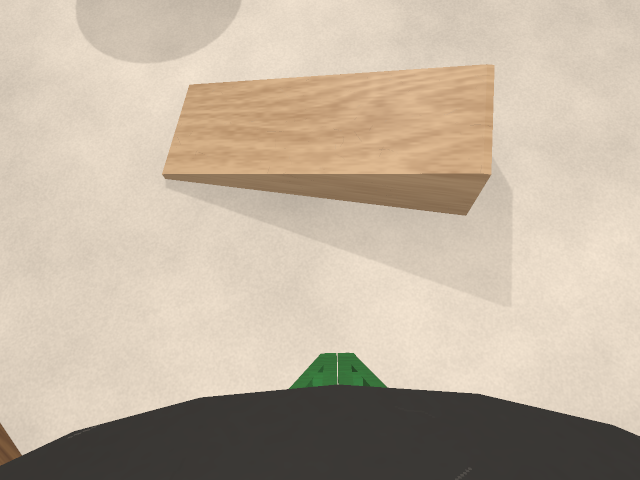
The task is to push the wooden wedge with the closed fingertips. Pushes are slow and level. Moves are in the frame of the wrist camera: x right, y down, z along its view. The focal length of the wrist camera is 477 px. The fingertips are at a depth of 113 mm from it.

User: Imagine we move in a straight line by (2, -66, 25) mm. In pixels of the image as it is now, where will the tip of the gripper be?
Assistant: (341, 120)

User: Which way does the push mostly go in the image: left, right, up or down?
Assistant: up

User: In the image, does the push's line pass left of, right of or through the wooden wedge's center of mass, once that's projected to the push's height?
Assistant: Left of it

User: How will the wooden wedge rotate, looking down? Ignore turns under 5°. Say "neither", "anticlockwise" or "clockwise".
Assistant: clockwise

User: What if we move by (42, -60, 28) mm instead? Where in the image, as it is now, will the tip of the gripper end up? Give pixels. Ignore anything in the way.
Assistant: (477, 141)

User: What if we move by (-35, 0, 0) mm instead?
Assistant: (190, 371)

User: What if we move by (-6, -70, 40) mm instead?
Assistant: (313, 120)

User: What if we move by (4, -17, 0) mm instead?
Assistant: (352, 300)
